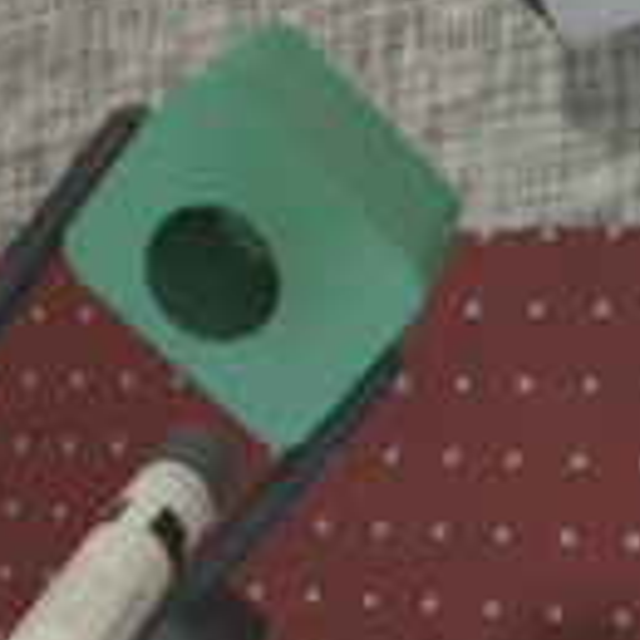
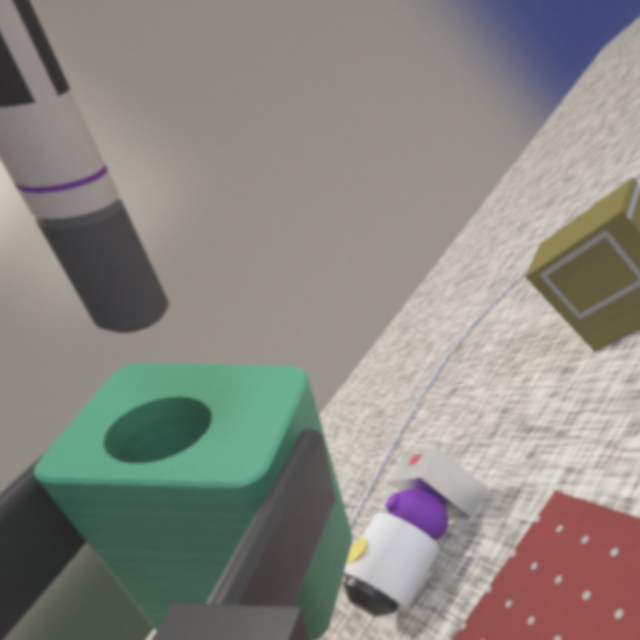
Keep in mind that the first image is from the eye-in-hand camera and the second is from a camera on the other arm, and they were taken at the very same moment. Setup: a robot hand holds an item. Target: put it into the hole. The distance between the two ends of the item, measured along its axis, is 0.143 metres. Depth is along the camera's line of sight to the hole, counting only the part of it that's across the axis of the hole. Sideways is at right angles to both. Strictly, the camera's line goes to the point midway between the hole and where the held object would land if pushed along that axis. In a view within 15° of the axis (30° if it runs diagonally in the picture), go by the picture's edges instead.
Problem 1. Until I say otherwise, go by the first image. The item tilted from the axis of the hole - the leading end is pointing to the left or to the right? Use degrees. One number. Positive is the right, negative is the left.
1

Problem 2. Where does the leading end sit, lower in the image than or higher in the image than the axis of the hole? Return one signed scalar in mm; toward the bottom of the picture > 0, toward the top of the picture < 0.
14

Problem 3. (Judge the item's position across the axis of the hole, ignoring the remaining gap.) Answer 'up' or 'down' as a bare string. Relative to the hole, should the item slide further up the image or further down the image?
up

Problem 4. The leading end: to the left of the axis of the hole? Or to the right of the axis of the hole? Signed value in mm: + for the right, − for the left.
2

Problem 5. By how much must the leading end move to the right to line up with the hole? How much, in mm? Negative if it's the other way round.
-2
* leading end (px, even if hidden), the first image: (202, 458)
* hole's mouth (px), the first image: (212, 275)
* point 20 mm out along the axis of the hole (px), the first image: (175, 319)
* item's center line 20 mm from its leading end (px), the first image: (157, 521)
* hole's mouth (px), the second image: (159, 428)
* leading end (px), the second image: (135, 318)
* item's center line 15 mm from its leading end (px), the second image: (71, 194)
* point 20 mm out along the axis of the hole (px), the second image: (102, 320)
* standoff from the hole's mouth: 26 mm
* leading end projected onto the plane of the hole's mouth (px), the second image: (207, 466)
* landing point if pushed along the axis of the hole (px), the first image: (245, 392)

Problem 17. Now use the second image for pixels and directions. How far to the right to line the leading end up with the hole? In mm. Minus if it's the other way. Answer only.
-4

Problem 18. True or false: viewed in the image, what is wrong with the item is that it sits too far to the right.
True

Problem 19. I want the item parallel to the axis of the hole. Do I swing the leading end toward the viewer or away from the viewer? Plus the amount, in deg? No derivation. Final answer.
0°
